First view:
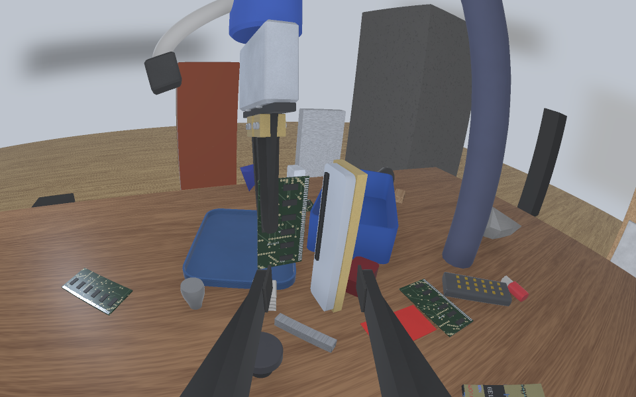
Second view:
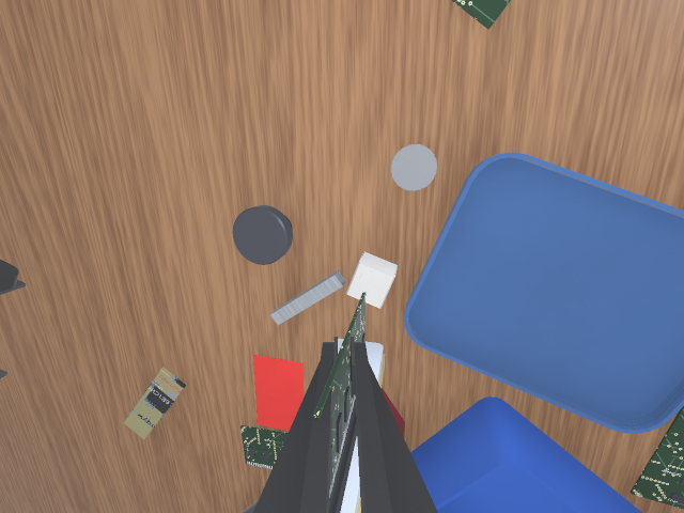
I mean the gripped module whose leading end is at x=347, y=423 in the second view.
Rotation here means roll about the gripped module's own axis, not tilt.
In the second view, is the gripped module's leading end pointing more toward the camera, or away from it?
away
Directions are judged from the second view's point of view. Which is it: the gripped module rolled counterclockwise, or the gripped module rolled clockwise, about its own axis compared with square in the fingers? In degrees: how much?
clockwise, 12°
